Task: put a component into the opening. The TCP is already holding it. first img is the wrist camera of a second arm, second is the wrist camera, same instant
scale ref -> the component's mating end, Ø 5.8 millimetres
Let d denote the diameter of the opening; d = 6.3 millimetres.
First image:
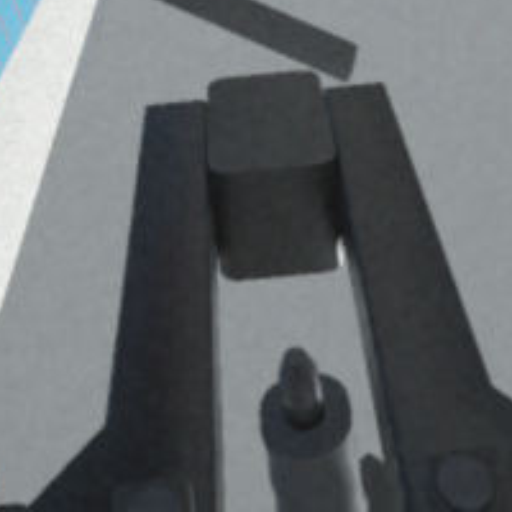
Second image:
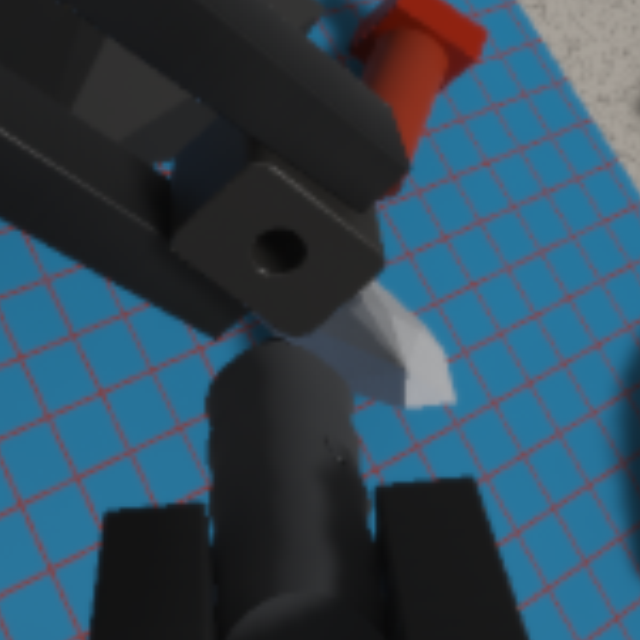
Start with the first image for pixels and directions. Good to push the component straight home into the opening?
Not yet. Swing the component's tail end 4° left and 3° farther from the camera, pivoting on its tip. Move the component 1 mm left and 3 mm farther from the camera. Then guide it straight in.
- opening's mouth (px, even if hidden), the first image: (277, 220)
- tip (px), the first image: (294, 355)
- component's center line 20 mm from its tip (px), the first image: (316, 478)
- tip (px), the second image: (273, 350)
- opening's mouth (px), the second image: (278, 252)
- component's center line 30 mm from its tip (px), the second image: (294, 552)
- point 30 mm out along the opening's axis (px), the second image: (293, 436)
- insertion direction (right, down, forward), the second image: [-0.04, -0.41, 0.91]
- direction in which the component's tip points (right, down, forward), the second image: [-0.05, -0.33, 0.94]
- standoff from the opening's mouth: 20 mm
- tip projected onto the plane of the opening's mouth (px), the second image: (265, 236)
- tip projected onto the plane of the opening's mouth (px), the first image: (283, 233)
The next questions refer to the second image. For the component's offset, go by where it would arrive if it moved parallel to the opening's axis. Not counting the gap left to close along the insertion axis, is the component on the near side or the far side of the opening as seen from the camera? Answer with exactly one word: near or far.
near
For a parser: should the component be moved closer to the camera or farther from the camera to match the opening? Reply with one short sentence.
It should be moved farther from the camera.
